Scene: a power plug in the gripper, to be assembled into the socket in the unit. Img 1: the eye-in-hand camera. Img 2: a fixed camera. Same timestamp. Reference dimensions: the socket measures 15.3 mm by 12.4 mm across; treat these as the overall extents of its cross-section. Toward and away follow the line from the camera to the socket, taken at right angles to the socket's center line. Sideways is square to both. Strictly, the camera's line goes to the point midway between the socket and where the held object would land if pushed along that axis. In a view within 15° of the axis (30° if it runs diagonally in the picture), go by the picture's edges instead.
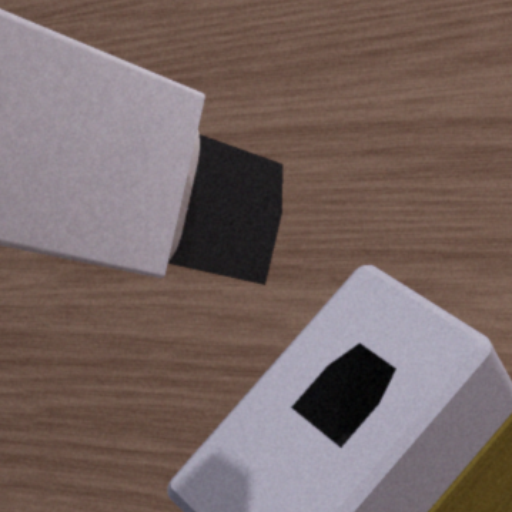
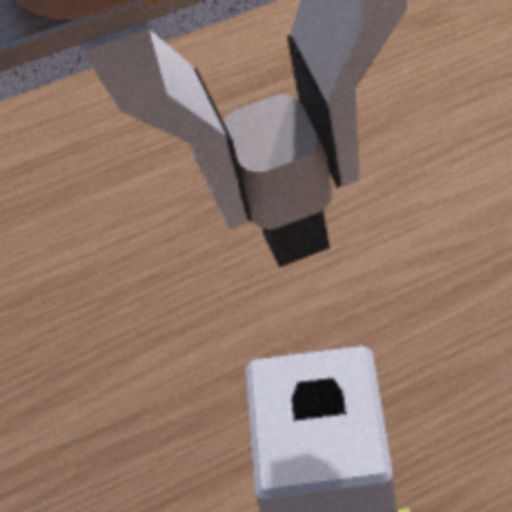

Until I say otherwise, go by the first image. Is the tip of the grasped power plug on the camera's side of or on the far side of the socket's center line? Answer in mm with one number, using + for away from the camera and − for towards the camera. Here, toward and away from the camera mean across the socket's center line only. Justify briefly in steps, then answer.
The first image: bottom at [247, 219], socket at [346, 391]
The second image: bottom at [291, 232], socket at [317, 398]
Let g be the gap along the axis, d the offset away from the first image's camera, and s the offset to the right in the first image
s ≈ 4.5 mm
In the first image it looks 24.6 mm out along the axis: 0.56 g + 0.83 d - 0.02 s = 24.6
In the second image it looks 36.9 mm out along the axis: 0.8 g + 0.13 d + 0.58 s = 36.9
Solving: g = 42.7 mm, d = 0.9 mm
Answer: +0.9

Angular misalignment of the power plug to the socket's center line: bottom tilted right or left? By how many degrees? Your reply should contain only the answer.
right, 25°

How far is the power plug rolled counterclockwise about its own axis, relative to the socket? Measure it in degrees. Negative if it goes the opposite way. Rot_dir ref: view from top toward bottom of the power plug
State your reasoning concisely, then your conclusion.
Across its bottom, its midline runs from [233, 277] to [260, 161]
Matched to the socket, that would run from [223, 272] to [271, 164]
So it's rolled about 16° counterclockwise
Answer: +16

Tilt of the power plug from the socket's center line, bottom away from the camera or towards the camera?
away

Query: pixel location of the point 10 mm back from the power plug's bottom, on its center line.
[188, 202]

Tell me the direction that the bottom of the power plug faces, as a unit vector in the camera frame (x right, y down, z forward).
[0.67, 0.09, 0.74]

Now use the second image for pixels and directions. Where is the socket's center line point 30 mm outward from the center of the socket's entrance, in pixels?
[300, 291]

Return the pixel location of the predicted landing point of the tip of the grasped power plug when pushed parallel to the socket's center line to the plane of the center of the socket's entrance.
[316, 386]

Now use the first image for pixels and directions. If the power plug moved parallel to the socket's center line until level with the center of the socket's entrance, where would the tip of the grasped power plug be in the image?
[365, 369]
